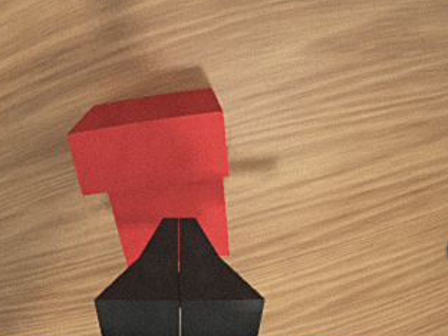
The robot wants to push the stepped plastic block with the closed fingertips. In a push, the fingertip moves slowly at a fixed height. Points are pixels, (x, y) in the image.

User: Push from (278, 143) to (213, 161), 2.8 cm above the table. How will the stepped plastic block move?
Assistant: It slides along with almost no turn.
